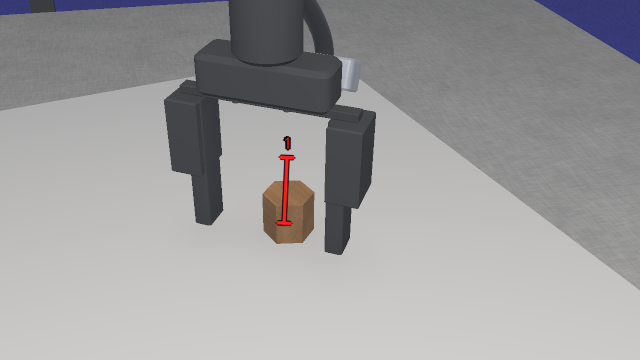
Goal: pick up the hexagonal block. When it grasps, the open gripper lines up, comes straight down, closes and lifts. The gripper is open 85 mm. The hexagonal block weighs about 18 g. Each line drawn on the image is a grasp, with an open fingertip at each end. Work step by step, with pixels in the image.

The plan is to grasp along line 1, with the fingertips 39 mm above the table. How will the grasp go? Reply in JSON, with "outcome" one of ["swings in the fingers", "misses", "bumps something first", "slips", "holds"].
Open fingertips: [287, 157] and [284, 223]
Way in: clear.
Between the pads: nothing. They close 6 mm short of it.
Answer: {"outcome": "misses"}
